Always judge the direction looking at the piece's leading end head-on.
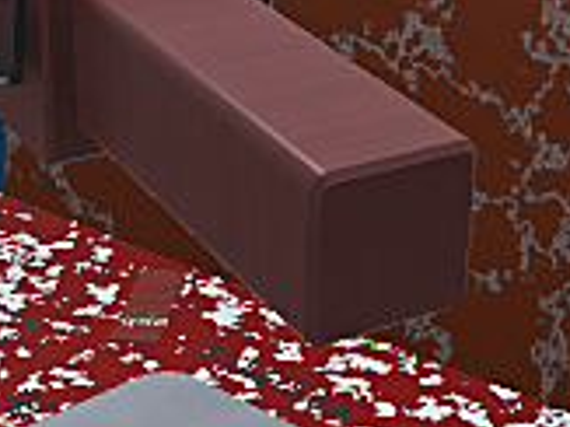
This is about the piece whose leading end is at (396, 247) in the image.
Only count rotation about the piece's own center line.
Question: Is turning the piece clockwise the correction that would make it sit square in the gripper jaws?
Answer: yes
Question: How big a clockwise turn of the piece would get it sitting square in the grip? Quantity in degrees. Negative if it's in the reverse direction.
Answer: 6
